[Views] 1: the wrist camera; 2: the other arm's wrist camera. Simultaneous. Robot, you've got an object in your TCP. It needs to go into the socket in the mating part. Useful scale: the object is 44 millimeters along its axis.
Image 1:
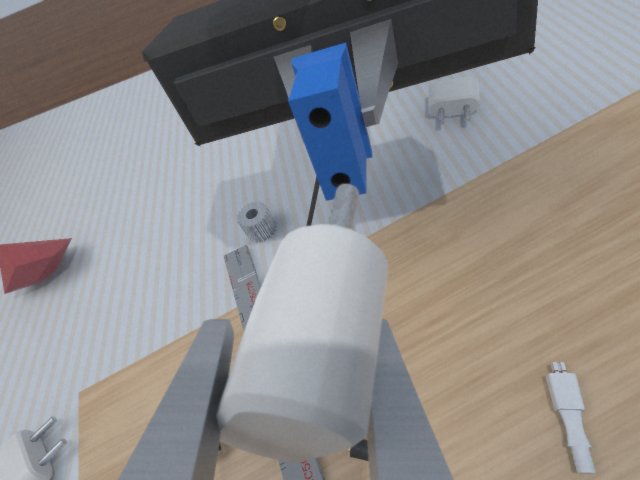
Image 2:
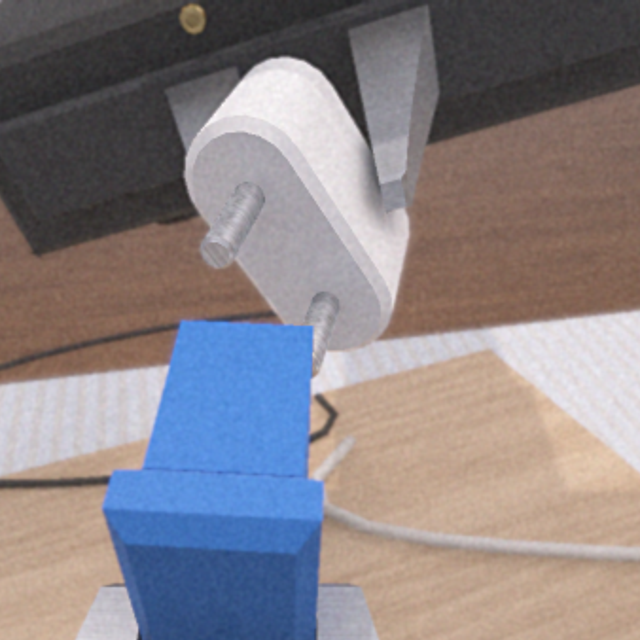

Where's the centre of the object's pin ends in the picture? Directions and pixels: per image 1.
[331, 218]
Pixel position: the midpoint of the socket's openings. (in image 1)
[330, 151]
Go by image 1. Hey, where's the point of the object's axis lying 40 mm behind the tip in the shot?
[280, 414]
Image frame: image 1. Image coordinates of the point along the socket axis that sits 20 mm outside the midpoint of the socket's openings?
[325, 202]
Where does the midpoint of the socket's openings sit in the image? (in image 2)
[253, 441]
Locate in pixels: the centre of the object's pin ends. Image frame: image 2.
[261, 314]
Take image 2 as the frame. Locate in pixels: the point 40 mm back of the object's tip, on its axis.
[321, 181]
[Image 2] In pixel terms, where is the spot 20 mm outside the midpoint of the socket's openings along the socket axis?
[269, 322]
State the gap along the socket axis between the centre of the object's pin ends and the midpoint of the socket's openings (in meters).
0.0236 m
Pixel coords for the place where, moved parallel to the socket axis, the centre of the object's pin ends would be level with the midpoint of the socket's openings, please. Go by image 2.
[241, 451]
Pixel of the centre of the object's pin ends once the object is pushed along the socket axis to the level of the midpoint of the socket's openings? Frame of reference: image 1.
[337, 155]
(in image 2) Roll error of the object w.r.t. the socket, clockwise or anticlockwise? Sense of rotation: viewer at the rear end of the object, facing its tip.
clockwise
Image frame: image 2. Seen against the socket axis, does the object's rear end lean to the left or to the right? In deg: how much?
right, 9 degrees
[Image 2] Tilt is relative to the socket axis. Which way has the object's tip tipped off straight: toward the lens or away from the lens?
Toward the lens, by 2°.
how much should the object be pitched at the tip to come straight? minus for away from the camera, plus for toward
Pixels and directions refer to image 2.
-2°
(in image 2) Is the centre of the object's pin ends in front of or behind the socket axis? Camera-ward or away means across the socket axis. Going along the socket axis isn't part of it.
behind
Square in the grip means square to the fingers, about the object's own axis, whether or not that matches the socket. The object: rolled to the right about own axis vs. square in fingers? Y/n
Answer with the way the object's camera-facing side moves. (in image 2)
no
